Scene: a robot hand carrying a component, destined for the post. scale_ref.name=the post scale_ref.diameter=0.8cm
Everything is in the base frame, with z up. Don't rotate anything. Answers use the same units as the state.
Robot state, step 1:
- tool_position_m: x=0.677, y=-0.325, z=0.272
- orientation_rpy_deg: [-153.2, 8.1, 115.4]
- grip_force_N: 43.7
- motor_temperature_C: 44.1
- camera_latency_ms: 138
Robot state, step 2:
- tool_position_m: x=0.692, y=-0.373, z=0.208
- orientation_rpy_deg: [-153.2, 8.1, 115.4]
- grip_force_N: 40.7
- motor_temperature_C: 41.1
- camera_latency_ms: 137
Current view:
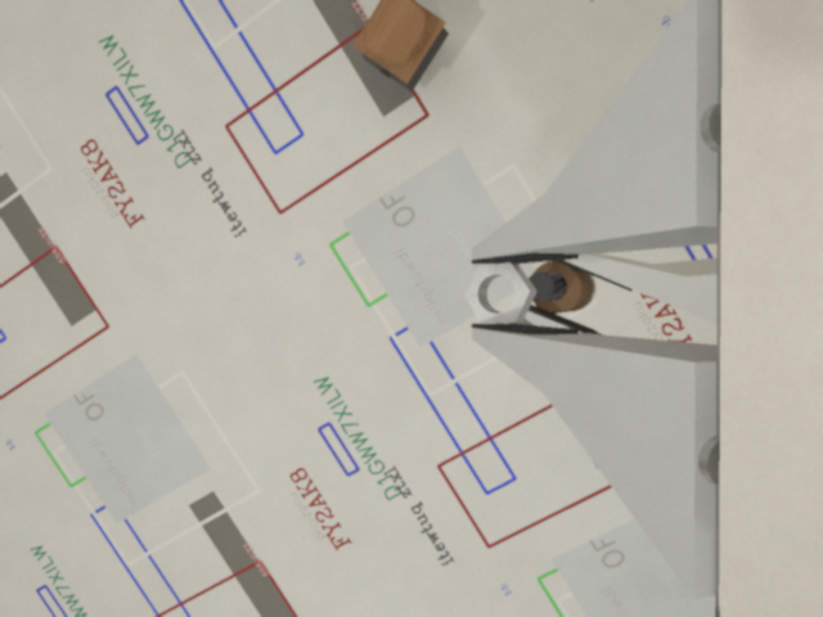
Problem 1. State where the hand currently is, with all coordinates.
x=0.692, y=-0.373, z=0.208

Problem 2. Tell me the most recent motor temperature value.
41.1 C

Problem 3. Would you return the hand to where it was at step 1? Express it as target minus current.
x=-0.015, y=0.048, z=0.064
